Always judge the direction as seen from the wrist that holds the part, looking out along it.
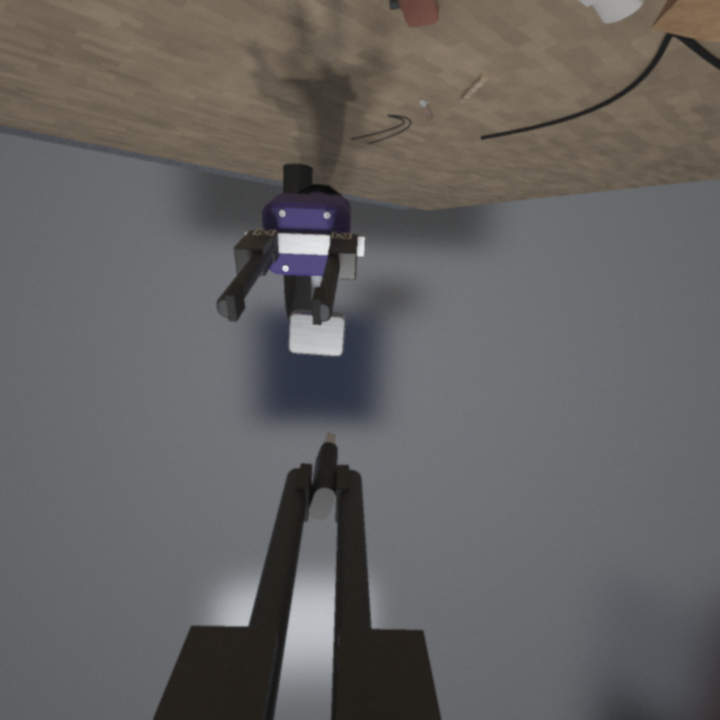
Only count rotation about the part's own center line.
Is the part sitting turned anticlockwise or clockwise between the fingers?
clockwise
